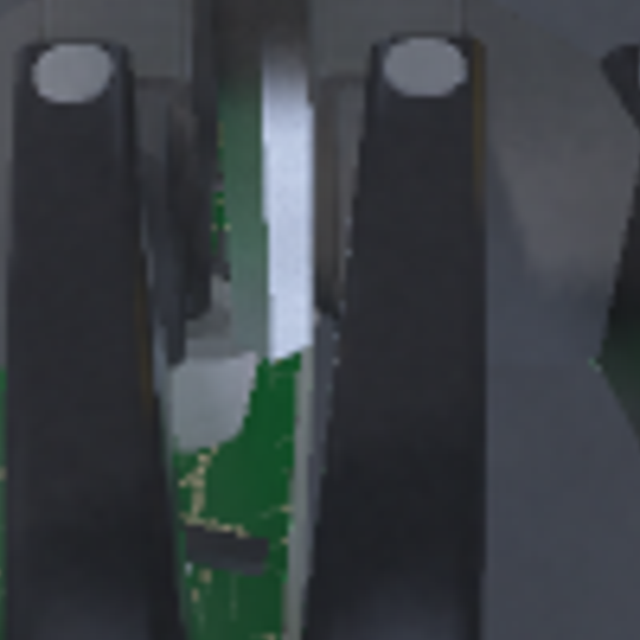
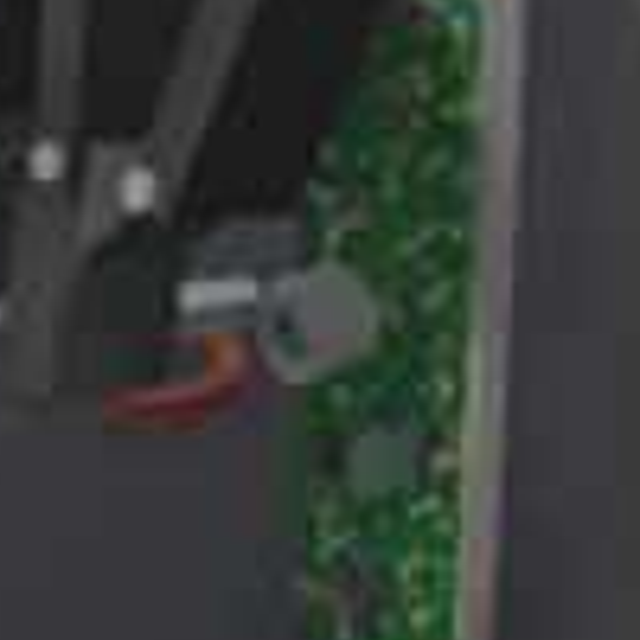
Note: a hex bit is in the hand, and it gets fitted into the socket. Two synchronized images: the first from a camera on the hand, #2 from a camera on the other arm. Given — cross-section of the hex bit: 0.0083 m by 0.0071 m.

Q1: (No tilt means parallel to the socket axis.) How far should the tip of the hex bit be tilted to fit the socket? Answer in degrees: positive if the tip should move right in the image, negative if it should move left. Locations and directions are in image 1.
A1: -11°

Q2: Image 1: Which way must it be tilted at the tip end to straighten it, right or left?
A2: left

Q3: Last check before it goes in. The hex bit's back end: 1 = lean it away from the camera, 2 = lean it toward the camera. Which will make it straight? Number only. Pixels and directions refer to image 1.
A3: 1

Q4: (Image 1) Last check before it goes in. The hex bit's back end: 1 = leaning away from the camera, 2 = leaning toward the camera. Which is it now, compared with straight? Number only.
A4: 2

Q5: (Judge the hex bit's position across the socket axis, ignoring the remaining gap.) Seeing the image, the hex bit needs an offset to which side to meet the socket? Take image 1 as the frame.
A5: The left

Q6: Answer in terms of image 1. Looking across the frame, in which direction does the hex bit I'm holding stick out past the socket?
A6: To the right.

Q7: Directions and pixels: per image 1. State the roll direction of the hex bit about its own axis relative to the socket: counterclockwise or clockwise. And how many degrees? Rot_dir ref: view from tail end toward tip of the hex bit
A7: Hard to tell from this view: somewhere between 18° clockwise and 13° counterclockwise. I'd look again from closer, or from another side.
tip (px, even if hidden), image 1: [273, 329]
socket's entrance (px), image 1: [189, 313]
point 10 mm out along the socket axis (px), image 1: [208, 226]
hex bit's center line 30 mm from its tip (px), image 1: [263, 99]
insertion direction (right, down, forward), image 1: [-0.22, 0.92, 0.33]
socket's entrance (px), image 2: [286, 334]
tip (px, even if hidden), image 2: [246, 305]
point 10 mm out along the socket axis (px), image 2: [230, 355]
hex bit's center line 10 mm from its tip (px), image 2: [201, 310]
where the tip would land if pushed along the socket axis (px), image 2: [253, 302]
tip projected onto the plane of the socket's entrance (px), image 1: [270, 341]
